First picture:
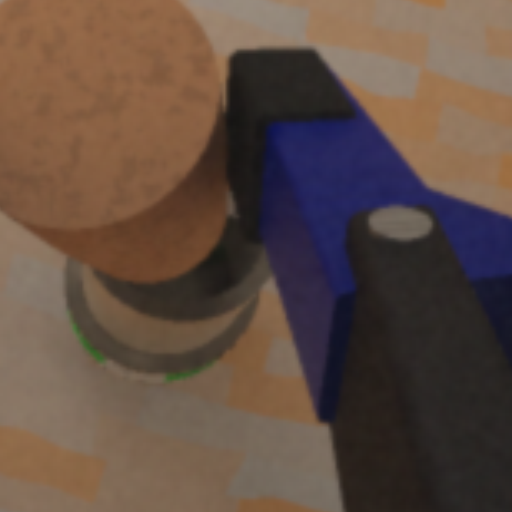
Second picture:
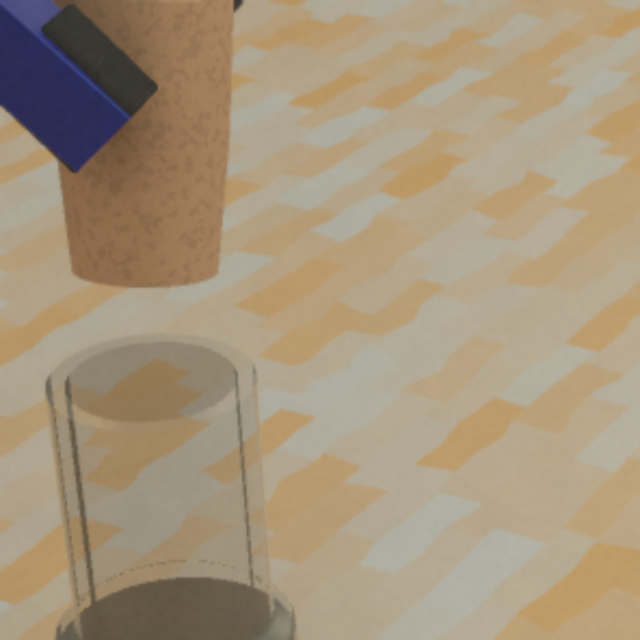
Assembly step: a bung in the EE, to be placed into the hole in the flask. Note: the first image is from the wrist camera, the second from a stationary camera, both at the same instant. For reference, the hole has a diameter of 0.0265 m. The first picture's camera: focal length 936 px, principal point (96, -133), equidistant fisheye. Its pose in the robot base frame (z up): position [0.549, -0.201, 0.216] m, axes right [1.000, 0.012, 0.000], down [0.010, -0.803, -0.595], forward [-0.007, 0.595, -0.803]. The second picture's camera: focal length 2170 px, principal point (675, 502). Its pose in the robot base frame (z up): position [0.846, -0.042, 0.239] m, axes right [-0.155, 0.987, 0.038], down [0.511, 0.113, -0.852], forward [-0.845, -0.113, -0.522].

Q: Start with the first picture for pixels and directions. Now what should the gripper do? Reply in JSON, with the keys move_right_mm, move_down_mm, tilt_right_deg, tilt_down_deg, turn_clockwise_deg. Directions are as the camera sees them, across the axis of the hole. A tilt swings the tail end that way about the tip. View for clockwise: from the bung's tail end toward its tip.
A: {"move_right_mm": 6.4, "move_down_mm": -1.8, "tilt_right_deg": 12, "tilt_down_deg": 0, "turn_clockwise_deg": 0}
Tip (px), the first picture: (147, 205)
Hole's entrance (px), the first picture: (183, 221)
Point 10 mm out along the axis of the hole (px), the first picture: (189, 203)
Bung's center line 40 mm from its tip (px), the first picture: (83, 103)
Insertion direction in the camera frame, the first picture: [0.00, 0.60, 0.80]
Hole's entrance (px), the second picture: (151, 380)
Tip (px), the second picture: (145, 270)
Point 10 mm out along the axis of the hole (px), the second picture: (146, 323)
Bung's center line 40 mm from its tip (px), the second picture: (140, 8)
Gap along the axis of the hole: 16 mm
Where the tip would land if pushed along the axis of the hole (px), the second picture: (154, 360)
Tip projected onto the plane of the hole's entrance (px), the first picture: (142, 232)
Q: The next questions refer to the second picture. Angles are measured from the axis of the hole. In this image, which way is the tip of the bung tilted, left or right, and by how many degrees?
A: Left, 4 degrees
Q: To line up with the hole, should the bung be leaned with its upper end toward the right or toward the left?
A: Its upper end should be leaned toward the left.
